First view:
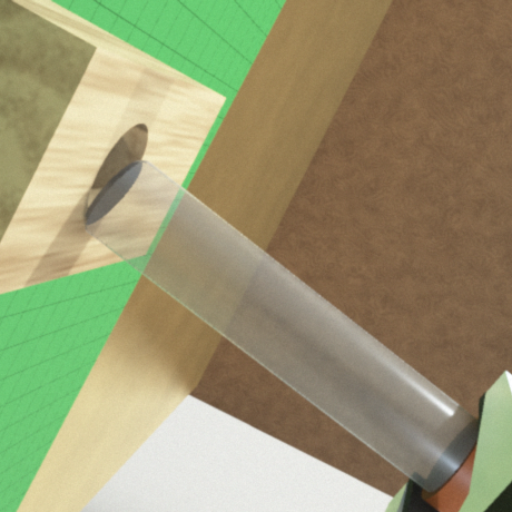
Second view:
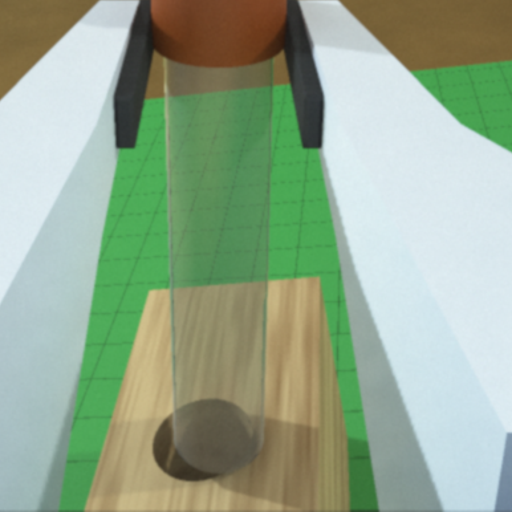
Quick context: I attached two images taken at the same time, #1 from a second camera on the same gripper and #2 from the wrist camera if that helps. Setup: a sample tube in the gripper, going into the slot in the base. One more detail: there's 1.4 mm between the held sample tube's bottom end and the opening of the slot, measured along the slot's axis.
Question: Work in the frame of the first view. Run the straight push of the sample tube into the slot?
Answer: No. Tilt the sample tube's rear end 10 deg up in the image and 2 deg closer to the camera, pivoting on its tip. Move the sample tube 4 mm up in the image and 1 mm farther from the camera. Then guide it straight in.
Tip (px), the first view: (113, 192)
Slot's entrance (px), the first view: (119, 170)
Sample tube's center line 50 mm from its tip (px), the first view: (350, 375)
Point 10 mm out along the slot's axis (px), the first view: (173, 199)
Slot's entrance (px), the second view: (202, 437)
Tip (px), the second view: (218, 439)
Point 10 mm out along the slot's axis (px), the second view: (191, 393)
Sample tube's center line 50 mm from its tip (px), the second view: (218, 187)
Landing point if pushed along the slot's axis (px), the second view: (220, 445)
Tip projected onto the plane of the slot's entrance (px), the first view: (105, 188)
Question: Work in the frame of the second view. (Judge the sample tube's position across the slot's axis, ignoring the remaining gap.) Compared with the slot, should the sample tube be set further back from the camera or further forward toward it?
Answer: Further back
